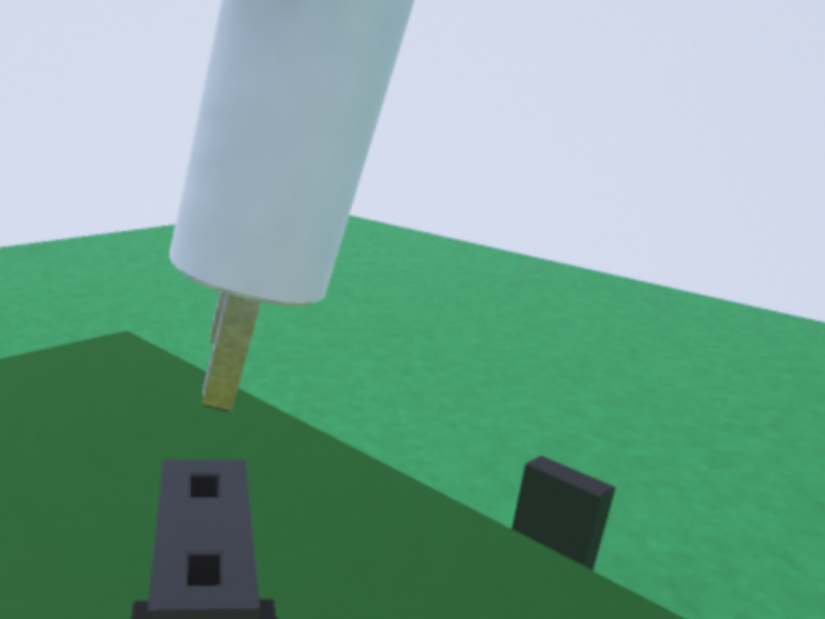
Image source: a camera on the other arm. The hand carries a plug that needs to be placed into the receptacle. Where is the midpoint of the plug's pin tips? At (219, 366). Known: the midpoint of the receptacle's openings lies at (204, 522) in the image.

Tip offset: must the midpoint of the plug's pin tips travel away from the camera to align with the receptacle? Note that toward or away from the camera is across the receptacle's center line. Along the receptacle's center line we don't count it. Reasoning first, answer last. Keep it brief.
Tip at (219, 366), receptacle at (204, 522)
Gap along the axis ≈ 25.0 mm
Pushed straight in, it lands at (218, 511)
Its miss has a component of 11.1 px away from the camera
Scale that way ≈ 3.66 px/mm
Offset = 11.1 / 3.66 = 3.0 mm
Answer: No
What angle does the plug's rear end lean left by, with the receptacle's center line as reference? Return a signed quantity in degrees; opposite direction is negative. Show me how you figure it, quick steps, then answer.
Tip at (219, 366)
30 mm back along its center line: (272, 156)
If it were straight, that would be at (222, 148)
The difference has a component of 50.1 px right
At about 7.87 px/mm, that's 50.1 / 7.87 = 6.4 mm
Its rear end leans asin(6.4 / 30) = 12° that way, so its tip points left
Answer: -12
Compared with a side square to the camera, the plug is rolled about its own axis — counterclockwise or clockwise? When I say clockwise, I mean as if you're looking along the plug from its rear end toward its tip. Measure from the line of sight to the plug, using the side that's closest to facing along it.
Counterclockwise
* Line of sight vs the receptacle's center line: 55°
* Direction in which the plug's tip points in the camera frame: [-0.25, 0.87, 0.43]
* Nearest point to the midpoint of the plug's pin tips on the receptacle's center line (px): (204, 375)
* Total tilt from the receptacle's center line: 12°
